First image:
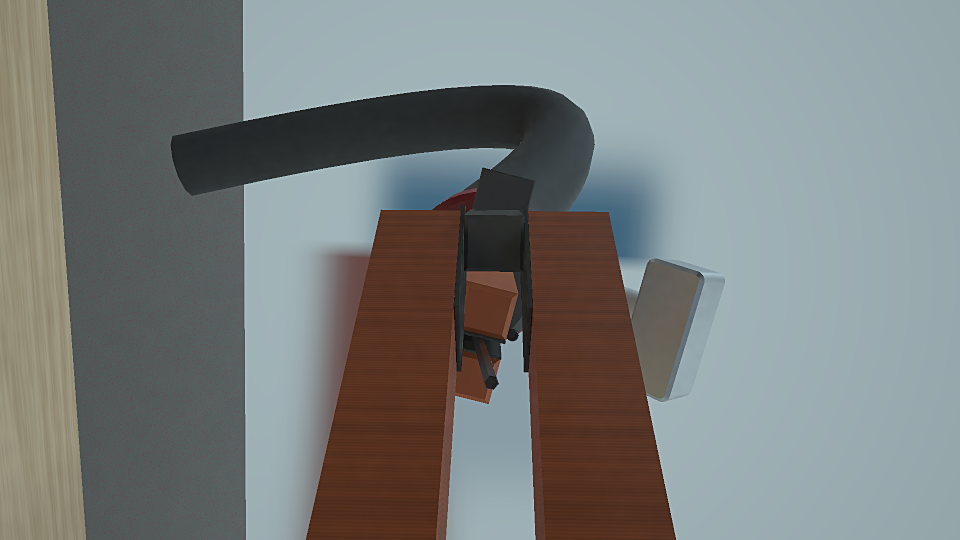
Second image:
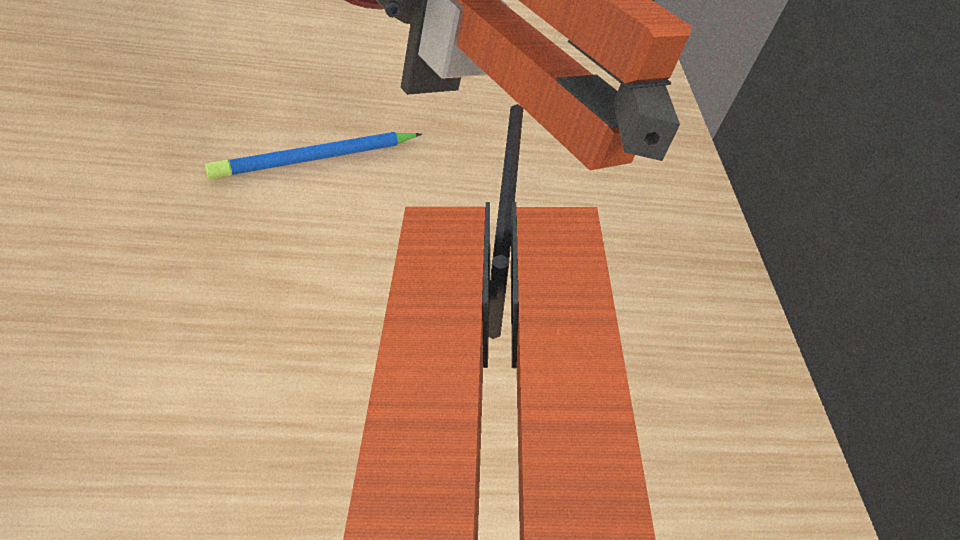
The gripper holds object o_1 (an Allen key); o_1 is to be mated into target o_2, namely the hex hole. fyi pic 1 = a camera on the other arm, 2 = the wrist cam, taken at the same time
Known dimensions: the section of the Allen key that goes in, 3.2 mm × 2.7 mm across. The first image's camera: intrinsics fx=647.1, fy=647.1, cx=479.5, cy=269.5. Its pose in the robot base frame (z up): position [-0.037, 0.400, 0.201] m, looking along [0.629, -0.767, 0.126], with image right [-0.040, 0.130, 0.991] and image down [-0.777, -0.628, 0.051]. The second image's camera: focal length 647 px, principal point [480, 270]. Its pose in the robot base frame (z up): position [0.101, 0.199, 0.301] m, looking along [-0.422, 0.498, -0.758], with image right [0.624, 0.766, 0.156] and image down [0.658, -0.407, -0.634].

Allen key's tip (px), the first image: [491, 382]
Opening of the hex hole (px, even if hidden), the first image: [494, 233]
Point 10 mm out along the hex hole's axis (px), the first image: [494, 229]
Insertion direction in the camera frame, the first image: [-0.02, 0.13, -0.99]
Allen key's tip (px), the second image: [516, 110]
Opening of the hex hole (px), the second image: [651, 138]
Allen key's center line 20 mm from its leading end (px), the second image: [510, 167]
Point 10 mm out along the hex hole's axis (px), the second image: [659, 163]
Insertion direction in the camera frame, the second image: [0.05, -0.66, 0.75]
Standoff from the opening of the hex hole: 1 mm
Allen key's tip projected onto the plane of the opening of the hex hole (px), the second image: [516, 108]
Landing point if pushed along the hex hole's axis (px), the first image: [491, 384]

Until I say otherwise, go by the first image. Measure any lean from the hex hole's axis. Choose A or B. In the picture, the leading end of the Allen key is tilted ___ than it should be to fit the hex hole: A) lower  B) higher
B

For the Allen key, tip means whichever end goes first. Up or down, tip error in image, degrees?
Up 2°

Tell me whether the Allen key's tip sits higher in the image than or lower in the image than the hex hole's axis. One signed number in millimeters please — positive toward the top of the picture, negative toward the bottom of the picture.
-30

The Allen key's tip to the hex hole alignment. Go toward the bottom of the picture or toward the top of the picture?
Up

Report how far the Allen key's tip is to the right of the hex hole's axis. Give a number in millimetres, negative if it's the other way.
0

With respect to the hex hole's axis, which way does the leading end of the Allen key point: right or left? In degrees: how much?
5 degrees right

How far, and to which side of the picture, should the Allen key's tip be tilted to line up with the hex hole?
5° to the left
